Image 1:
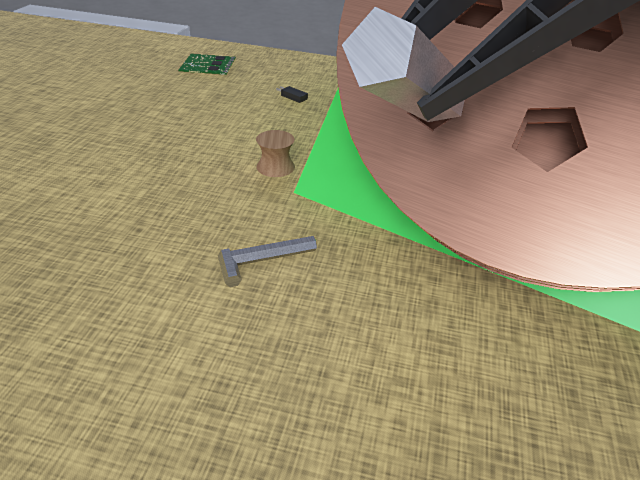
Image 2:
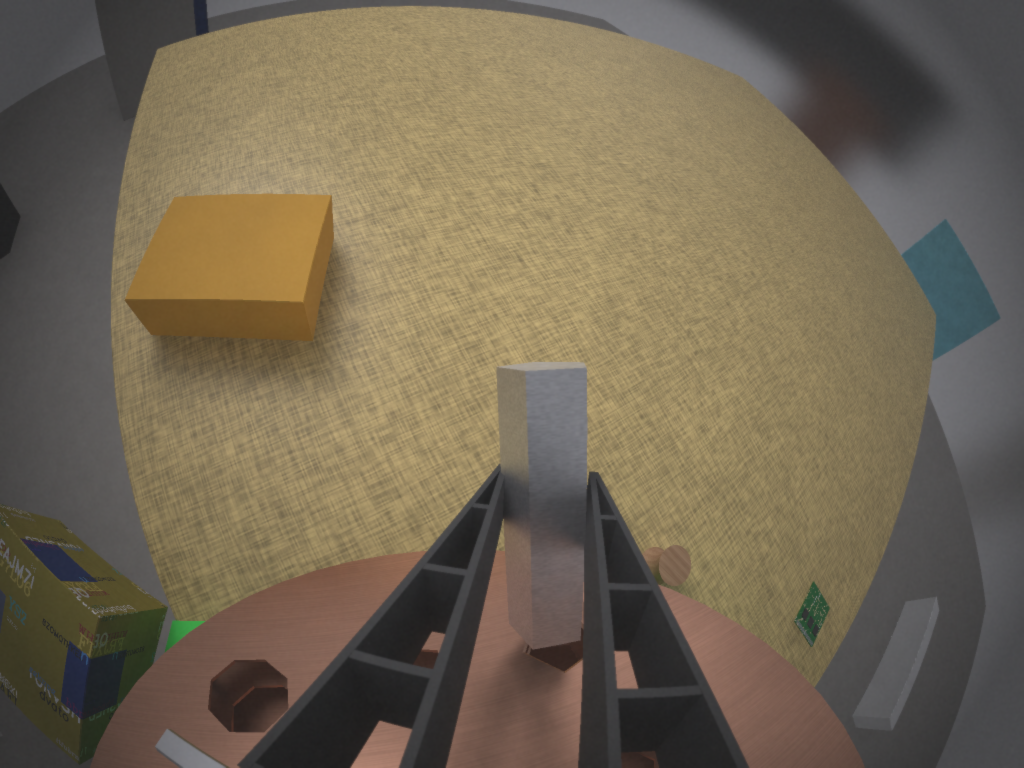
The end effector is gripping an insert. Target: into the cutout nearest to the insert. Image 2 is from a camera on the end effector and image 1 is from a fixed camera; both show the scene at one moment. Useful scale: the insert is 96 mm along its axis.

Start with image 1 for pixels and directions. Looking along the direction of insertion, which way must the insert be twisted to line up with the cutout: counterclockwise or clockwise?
counterclockwise

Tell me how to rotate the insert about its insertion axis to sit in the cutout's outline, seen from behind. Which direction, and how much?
Counterclockwise, 28.4 degrees

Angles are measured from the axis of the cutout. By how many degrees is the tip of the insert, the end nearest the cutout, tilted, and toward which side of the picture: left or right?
9.0° to the right

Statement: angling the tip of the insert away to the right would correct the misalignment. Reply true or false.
false

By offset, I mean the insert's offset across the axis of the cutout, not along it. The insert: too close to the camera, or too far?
Too close

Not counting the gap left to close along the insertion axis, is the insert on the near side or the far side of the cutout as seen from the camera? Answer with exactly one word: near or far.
near

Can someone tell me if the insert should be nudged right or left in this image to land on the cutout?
It should be nudged left.

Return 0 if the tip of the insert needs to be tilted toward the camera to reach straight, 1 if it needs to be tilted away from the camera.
0

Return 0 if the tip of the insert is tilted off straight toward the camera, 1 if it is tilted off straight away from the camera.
1

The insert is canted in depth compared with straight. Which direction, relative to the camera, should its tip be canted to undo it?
Toward the camera
